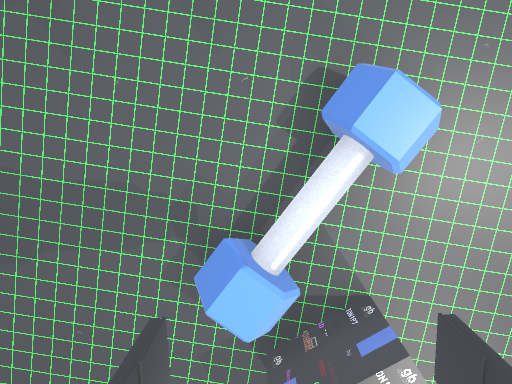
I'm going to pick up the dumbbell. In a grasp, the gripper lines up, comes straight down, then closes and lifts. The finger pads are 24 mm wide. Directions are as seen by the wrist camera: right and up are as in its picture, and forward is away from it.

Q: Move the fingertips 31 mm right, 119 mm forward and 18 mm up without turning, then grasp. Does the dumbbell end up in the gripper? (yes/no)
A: no

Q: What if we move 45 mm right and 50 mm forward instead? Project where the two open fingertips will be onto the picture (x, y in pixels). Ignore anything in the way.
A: (287, 300) and (472, 298)

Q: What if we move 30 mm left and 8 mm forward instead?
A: (92, 338) and (339, 335)

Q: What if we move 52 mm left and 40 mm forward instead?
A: (77, 307) and (271, 305)

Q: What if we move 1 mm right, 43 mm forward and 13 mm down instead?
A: (194, 333) and (386, 331)

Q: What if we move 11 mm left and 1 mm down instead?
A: (135, 351) and (401, 348)

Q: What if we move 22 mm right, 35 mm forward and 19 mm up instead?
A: (237, 269) and (442, 266)
